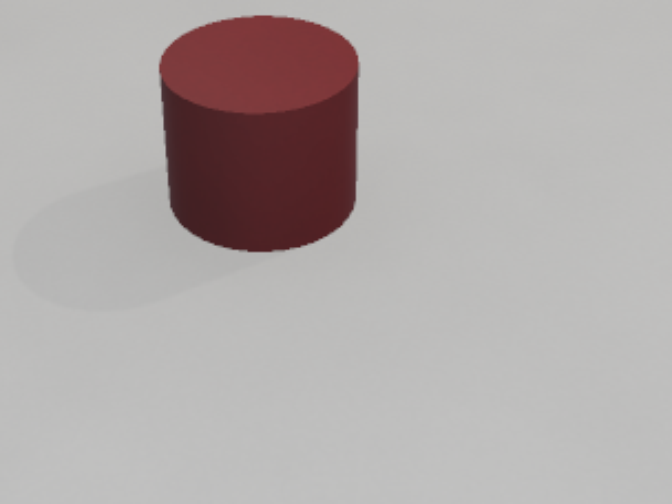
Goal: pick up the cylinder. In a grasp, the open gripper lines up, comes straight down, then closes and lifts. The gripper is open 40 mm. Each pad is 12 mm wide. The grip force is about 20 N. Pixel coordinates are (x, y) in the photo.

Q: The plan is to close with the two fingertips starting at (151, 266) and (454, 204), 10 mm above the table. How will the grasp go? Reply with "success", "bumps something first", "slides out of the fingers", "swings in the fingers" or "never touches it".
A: never touches it
